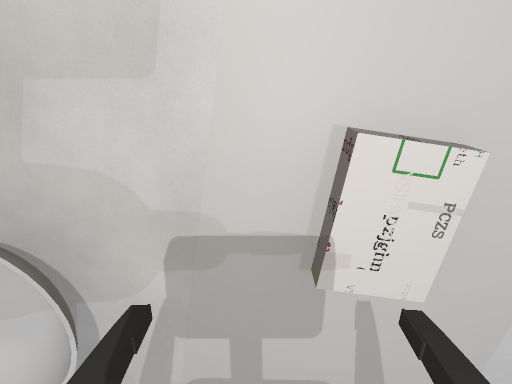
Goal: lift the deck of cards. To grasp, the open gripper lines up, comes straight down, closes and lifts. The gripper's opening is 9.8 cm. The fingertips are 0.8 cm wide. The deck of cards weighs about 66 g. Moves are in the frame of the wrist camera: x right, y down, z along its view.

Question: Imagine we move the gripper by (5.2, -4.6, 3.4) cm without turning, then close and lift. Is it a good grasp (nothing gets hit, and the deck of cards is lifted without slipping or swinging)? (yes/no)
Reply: yes

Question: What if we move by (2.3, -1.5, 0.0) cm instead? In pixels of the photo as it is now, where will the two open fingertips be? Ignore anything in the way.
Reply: (209, 272) and (458, 277)
